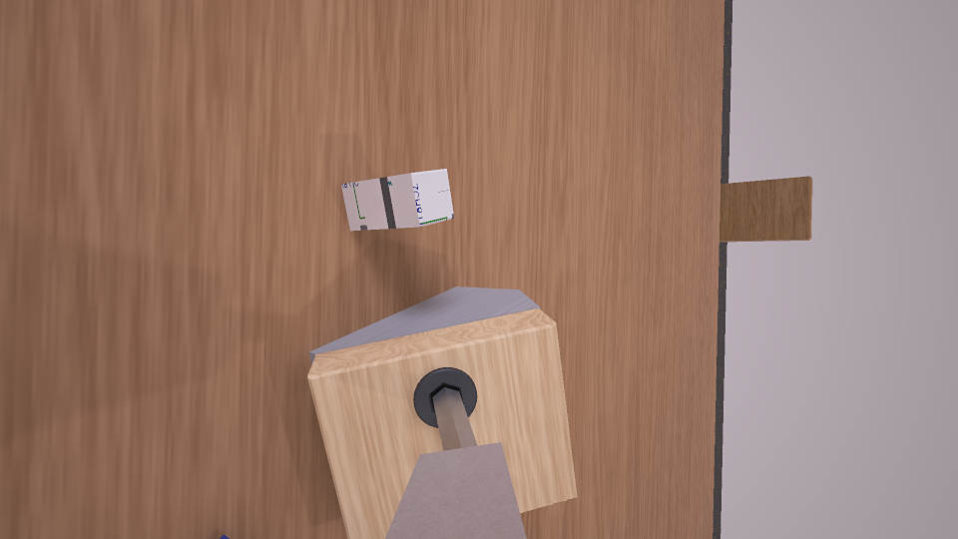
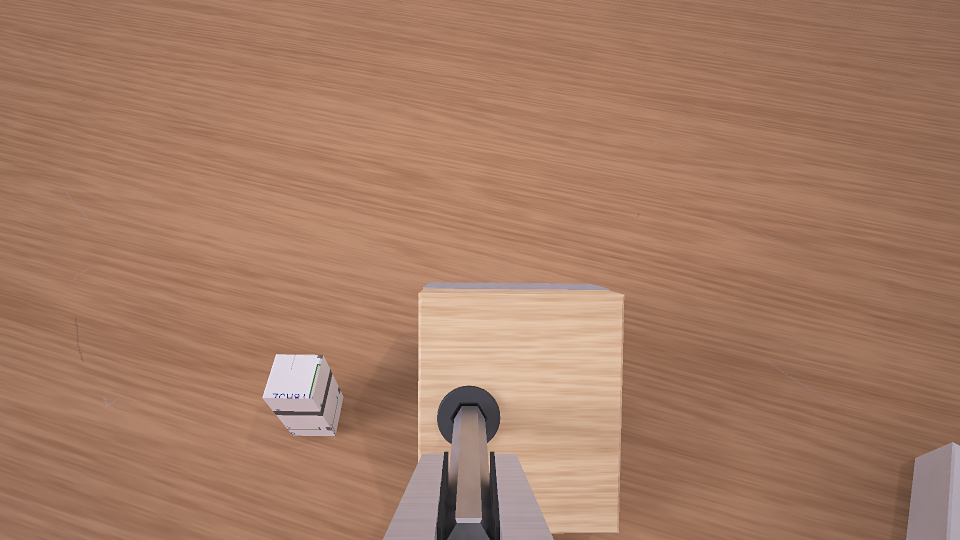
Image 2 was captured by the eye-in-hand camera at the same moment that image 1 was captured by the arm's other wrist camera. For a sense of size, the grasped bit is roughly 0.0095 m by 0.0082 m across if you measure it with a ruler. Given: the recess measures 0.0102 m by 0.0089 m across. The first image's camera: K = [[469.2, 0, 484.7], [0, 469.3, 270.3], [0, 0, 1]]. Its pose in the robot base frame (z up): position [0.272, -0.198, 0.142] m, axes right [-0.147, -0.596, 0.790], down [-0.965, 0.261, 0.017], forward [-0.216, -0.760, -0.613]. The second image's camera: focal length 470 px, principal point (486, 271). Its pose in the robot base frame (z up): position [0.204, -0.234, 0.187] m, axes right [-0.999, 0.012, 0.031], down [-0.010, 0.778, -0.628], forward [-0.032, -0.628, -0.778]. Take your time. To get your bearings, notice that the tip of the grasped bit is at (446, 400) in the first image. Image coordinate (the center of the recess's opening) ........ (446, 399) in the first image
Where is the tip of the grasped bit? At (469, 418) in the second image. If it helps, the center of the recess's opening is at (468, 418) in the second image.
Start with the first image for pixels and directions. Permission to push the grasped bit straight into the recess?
Yes. It's lined up and straight, so push it straight in.
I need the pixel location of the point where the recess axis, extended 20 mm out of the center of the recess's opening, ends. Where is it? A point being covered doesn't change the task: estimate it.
(455, 433)
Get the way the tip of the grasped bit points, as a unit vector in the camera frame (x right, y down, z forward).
[-0.20, -0.18, 0.96]
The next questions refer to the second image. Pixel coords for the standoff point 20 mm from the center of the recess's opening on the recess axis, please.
(468, 445)
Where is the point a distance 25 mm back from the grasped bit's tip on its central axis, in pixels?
(469, 452)
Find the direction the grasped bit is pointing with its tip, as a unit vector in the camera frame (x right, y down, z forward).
[-0.03, -0.04, 1.00]
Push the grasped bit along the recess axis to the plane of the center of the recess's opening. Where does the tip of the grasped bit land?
(469, 418)
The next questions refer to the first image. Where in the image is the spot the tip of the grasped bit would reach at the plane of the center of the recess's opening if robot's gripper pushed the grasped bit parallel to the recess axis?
(446, 400)
